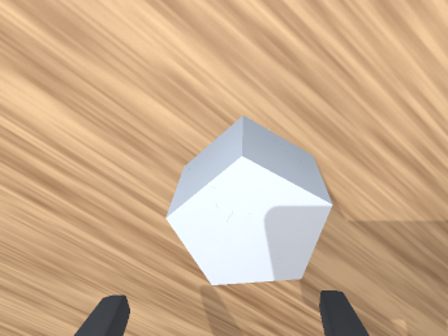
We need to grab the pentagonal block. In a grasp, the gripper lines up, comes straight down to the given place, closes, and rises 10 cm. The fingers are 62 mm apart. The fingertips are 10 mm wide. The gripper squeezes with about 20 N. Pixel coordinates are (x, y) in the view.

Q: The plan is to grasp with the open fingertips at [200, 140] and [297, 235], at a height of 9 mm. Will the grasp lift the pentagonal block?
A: Yes.
